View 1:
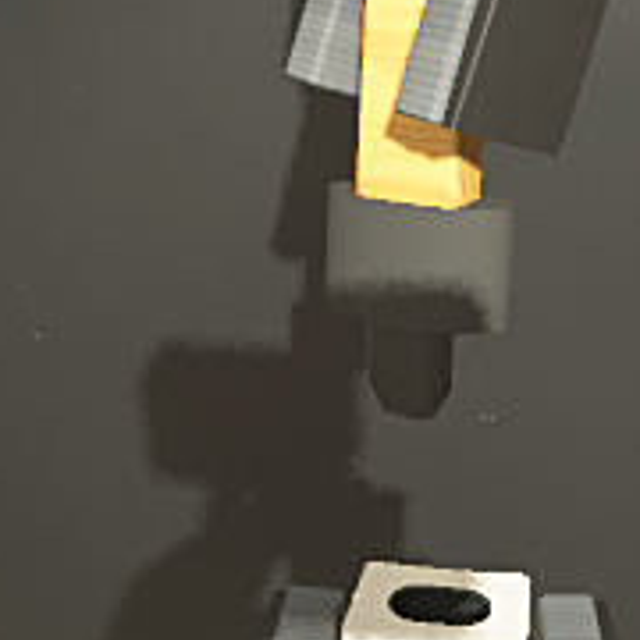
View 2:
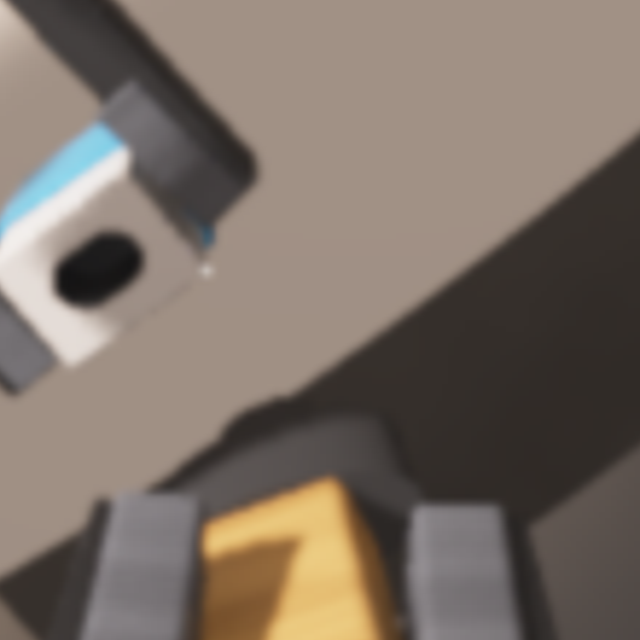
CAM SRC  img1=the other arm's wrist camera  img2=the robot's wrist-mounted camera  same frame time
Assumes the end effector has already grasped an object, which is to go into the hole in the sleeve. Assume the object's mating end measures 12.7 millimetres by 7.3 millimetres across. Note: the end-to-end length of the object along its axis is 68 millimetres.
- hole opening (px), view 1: [440, 604]
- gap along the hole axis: 18.6 mm
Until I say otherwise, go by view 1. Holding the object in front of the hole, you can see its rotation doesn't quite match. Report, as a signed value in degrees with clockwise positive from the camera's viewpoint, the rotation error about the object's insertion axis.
+15 degrees
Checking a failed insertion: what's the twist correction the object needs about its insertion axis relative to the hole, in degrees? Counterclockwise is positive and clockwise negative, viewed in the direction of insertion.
15°
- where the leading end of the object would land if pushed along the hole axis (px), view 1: [407, 509]
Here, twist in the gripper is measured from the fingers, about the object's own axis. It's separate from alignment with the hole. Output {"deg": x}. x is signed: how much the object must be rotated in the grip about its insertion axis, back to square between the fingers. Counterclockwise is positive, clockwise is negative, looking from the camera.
{"deg": -25}
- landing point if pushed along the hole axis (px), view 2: [261, 368]
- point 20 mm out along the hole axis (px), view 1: [444, 486]
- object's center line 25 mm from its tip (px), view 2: [281, 506]
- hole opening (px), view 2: [96, 271]
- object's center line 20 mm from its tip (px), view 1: [414, 289]
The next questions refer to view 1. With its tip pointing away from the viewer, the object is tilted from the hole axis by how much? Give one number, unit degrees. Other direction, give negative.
-1
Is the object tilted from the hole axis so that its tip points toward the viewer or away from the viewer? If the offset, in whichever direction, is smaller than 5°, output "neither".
neither
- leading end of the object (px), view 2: [269, 418]
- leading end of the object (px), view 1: [409, 410]
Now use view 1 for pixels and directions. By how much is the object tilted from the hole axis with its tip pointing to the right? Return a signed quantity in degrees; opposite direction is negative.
-1
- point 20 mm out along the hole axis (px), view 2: [85, 316]
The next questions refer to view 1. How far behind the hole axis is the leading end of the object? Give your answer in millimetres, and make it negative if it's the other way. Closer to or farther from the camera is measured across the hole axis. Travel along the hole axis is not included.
25.1
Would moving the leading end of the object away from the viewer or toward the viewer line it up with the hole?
toward
